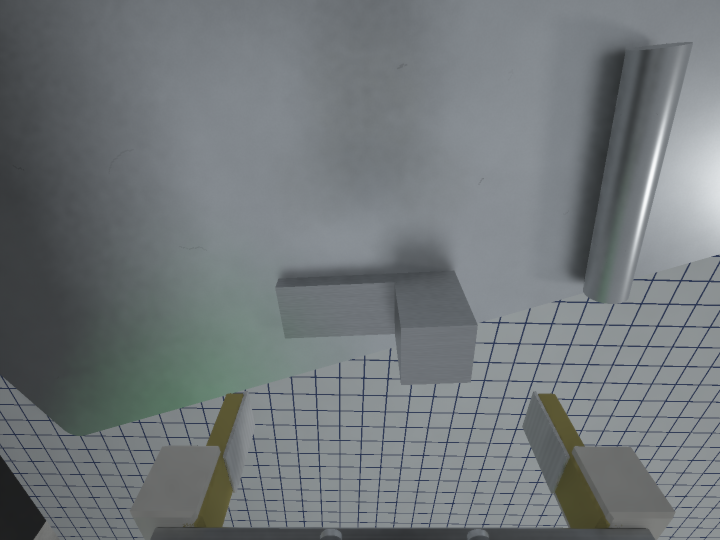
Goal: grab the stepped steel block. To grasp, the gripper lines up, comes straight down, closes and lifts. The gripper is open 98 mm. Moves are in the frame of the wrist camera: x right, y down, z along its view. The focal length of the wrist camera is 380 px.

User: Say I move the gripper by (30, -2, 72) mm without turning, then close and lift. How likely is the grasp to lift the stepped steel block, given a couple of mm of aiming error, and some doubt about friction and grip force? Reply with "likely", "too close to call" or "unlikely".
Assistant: too close to call

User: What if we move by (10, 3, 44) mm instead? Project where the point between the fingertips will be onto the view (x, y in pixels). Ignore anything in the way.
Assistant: (404, 380)

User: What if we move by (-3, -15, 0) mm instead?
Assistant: (380, 365)

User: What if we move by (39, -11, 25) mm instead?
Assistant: (478, 360)

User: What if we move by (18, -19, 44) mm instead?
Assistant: (421, 334)

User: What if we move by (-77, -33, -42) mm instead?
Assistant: (89, 335)

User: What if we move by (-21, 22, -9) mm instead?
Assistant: (329, 484)

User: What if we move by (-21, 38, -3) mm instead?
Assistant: (328, 521)

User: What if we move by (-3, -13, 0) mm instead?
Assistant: (379, 371)
